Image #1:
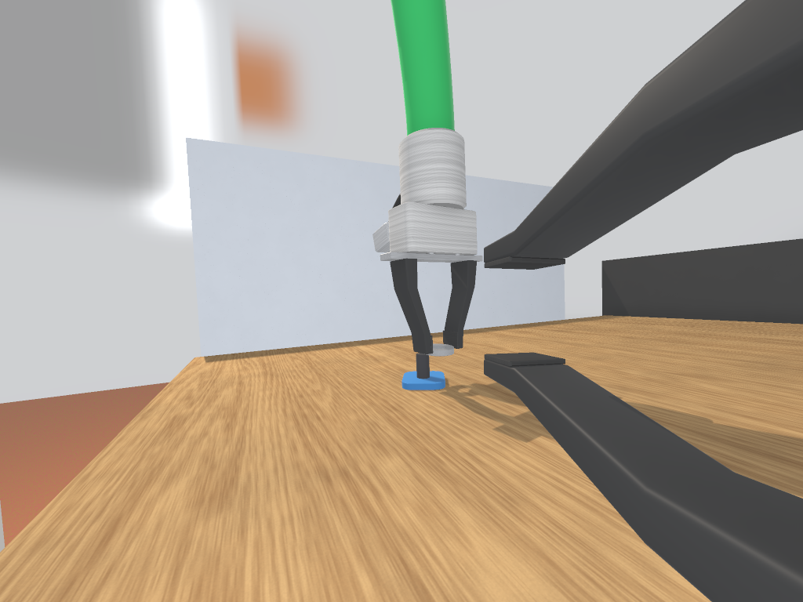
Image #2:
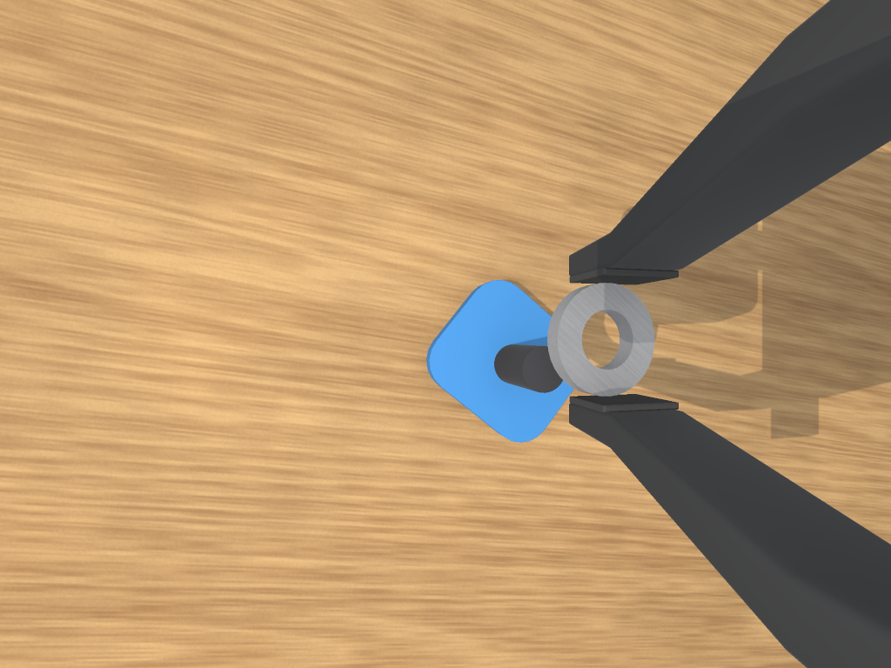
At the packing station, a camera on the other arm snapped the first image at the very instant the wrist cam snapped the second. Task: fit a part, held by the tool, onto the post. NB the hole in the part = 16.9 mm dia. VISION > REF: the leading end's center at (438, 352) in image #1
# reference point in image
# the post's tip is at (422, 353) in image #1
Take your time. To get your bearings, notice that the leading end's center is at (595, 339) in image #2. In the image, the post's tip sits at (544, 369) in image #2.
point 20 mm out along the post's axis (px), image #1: (421, 334)
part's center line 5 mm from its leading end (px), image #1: (438, 347)
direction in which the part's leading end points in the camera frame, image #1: [0.01, 1.00, 0.10]
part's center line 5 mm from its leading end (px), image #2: (606, 339)
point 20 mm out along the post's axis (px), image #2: (580, 375)
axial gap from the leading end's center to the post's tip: 2.2 mm
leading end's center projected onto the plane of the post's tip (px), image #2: (591, 339)
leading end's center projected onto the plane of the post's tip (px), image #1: (438, 354)
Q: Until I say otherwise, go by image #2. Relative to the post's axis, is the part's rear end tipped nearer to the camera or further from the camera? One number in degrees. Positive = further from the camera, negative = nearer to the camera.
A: 3
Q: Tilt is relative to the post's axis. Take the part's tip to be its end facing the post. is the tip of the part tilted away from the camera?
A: no
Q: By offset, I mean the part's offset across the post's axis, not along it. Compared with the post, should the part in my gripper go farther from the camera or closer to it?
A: It should go closer to the camera.
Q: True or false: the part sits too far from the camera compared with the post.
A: True
